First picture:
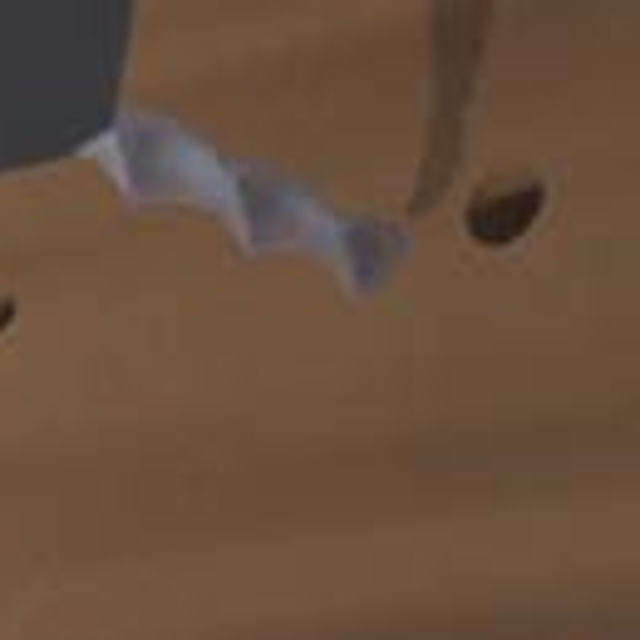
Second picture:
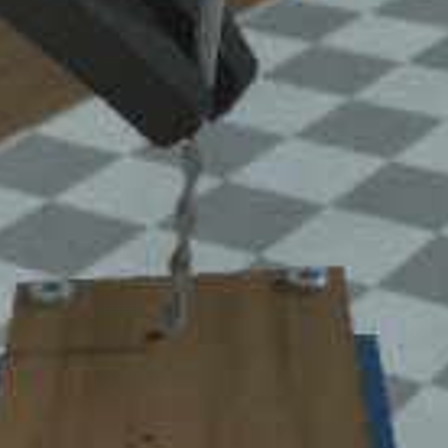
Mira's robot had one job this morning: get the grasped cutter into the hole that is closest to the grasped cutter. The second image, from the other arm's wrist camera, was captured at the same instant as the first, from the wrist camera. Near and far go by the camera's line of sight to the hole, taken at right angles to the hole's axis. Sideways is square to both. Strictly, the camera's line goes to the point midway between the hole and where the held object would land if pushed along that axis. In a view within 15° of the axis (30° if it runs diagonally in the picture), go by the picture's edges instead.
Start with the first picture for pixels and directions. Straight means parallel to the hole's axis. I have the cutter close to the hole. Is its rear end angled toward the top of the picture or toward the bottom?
Bottom
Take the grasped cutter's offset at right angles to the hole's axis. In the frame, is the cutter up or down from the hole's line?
It's down from the line in the frame.
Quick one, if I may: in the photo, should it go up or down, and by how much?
Up, 4.5 mm
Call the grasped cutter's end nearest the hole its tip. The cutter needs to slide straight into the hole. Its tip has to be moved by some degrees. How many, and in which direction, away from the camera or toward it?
9 degrees, toward the camera.
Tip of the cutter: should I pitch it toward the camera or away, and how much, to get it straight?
Toward, 9°
